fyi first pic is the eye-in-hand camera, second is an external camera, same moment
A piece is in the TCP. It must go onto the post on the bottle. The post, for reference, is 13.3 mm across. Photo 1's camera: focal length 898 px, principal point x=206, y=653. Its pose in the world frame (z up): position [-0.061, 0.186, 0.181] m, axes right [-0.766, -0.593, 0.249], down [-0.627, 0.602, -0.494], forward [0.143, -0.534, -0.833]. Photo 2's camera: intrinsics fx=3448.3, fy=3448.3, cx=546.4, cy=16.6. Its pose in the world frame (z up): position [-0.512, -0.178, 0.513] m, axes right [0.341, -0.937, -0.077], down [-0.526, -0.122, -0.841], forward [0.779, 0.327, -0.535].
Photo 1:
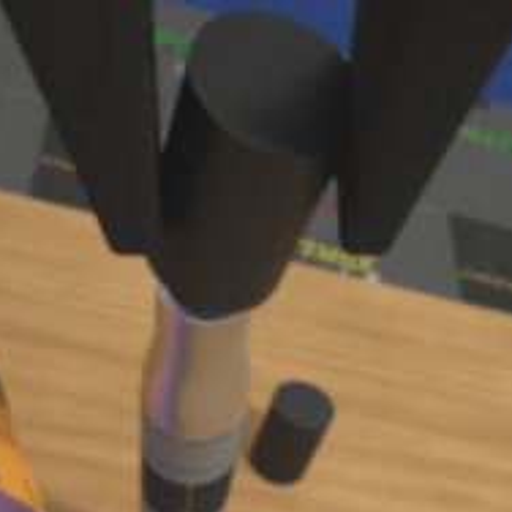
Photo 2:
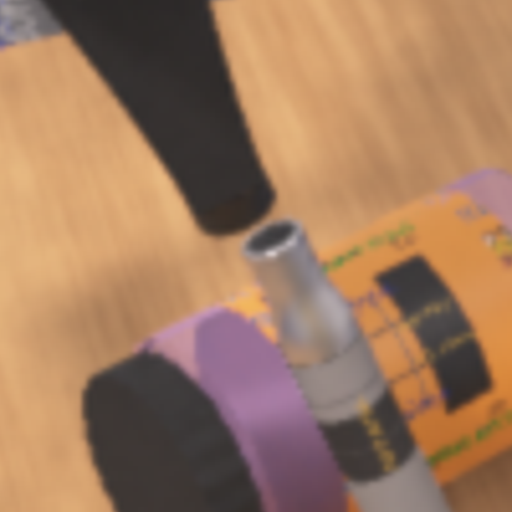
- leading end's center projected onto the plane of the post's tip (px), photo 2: x=254, y=246
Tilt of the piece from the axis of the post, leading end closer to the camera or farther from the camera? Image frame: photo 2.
farther
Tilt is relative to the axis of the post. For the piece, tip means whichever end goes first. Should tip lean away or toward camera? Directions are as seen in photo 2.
toward
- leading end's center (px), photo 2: x=236, y=208
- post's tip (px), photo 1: x=206, y=278
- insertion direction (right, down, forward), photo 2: [0.36, 0.83, 0.42]
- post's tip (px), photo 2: x=271, y=237
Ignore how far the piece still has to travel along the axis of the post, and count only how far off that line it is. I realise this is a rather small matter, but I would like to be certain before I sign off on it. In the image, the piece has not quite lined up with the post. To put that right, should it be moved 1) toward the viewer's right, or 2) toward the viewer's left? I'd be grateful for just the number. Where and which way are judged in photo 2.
1
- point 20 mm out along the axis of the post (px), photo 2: x=231, y=156
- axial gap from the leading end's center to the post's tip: 9.4 mm
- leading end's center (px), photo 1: x=213, y=251
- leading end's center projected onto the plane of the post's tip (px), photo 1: x=207, y=303
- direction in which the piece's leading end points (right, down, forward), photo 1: [-0.25, 0.27, 0.93]
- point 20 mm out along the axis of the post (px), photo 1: x=220, y=151
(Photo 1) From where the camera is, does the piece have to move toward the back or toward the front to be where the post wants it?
back
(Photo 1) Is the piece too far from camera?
No
